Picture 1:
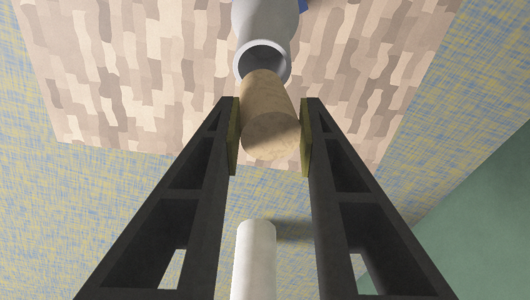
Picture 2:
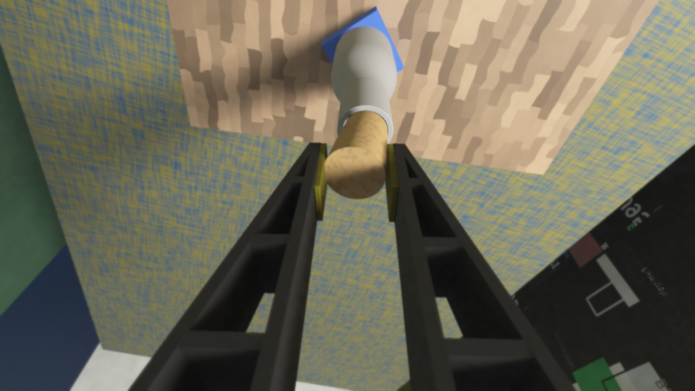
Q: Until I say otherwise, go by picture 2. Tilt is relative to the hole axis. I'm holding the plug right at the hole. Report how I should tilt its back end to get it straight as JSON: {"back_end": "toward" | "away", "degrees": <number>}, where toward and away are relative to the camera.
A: {"back_end": "away", "degrees": 2}

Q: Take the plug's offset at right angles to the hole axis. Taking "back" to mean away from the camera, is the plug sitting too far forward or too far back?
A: too far forward

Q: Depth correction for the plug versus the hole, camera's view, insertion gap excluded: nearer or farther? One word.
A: farther

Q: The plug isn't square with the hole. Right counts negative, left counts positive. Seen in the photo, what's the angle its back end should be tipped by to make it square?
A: -8°

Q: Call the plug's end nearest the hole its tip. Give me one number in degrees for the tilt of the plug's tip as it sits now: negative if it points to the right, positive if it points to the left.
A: -8°
